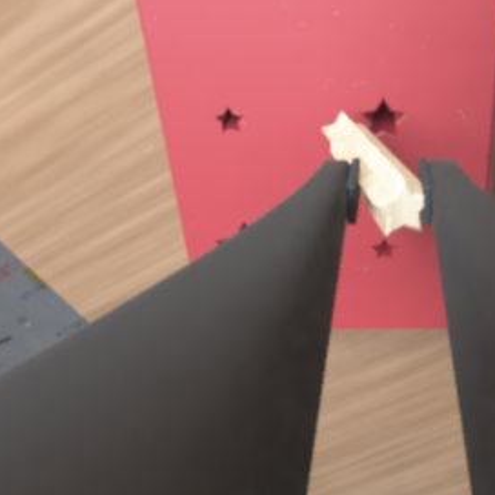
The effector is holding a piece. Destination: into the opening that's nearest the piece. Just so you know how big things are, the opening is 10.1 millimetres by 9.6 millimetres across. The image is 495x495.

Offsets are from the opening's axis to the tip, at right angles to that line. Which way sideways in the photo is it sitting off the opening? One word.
left
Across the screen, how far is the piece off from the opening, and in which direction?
9.2 mm to the left
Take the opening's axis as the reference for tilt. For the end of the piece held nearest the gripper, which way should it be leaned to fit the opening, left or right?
left
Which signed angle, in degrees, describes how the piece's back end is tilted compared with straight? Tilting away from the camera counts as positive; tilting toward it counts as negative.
-12°
